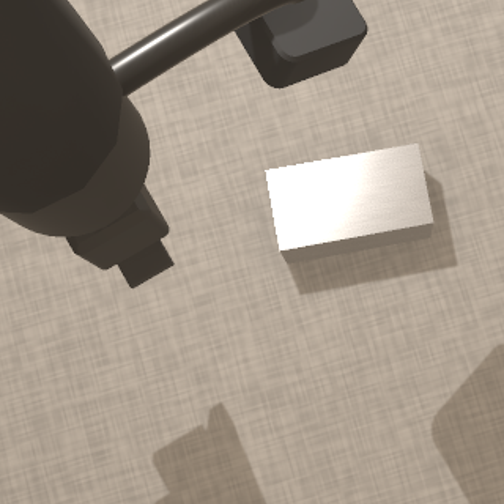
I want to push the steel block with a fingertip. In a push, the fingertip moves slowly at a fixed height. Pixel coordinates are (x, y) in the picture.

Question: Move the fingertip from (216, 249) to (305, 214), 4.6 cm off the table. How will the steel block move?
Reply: It slides along with almost no turn.
